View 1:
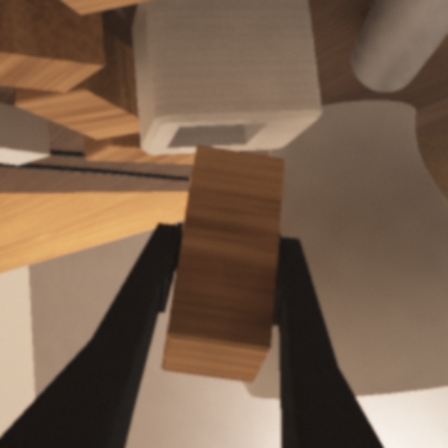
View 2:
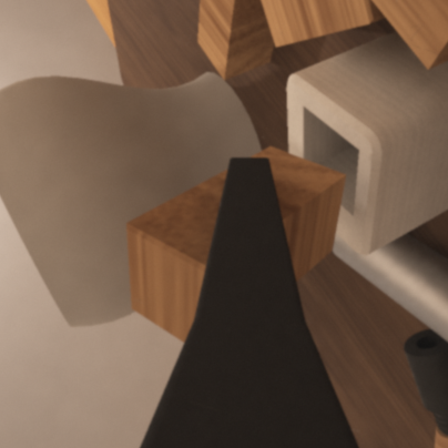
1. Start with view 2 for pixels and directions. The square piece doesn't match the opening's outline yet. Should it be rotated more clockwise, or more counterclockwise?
It should be rotated more clockwise.
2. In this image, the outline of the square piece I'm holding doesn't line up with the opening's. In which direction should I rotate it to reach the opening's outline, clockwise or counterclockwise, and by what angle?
Clockwise, 5°.
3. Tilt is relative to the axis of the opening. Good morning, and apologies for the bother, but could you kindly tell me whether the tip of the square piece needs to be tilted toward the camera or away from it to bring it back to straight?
Toward
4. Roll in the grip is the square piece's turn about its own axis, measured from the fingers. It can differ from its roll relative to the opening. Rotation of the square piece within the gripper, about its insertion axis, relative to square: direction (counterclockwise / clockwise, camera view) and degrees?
clockwise, 5°
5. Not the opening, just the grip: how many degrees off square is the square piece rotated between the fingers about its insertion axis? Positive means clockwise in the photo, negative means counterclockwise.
5°
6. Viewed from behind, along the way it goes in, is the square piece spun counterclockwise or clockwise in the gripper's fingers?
clockwise
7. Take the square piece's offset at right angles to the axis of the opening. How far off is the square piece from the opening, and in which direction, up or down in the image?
5 mm down
